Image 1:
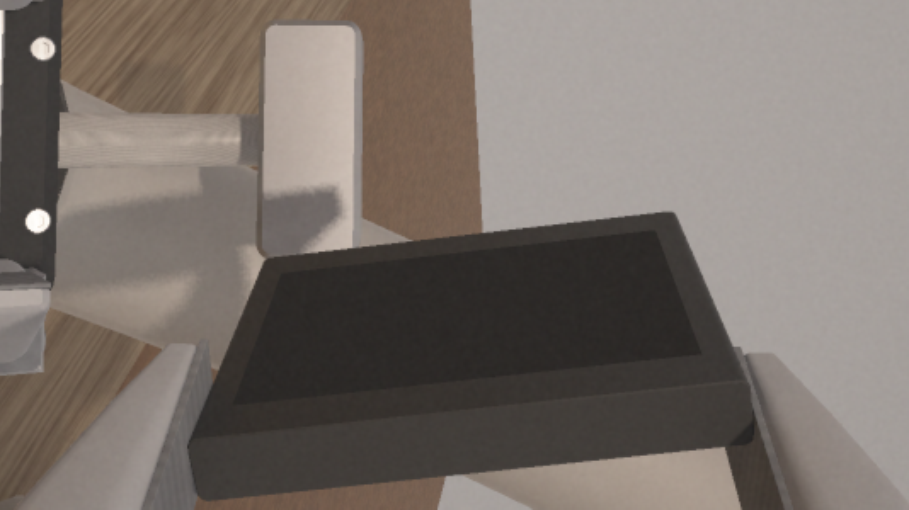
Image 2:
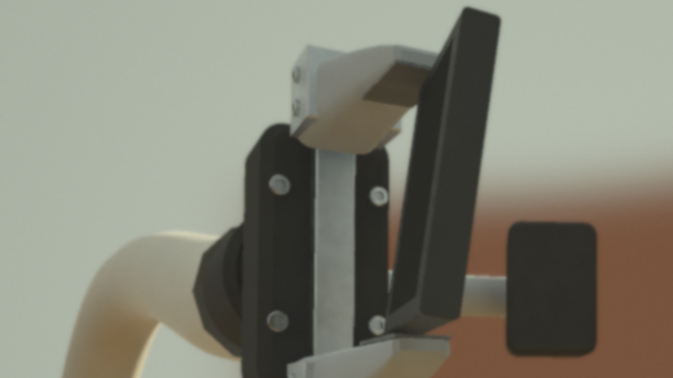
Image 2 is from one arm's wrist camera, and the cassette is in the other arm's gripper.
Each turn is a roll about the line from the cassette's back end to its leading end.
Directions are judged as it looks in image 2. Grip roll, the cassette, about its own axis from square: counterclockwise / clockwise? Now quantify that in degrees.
clockwise, 8°
